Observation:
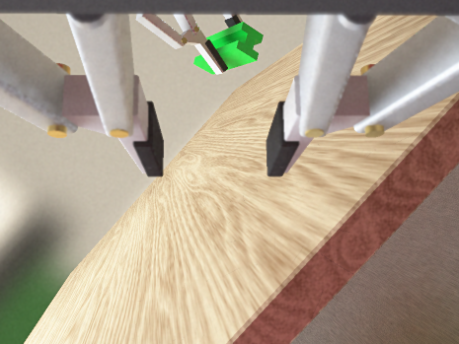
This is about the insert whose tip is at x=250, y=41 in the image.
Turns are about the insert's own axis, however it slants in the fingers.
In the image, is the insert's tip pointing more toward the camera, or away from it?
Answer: toward

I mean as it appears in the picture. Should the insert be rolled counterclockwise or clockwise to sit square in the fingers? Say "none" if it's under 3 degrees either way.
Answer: clockwise

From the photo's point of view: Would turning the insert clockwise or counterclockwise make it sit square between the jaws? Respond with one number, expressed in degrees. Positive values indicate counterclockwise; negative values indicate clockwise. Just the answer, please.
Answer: -29

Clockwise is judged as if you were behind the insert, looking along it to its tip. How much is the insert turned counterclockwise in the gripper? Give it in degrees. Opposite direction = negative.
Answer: -29

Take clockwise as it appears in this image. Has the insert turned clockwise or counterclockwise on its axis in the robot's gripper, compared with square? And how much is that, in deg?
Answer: counterclockwise, 29 degrees
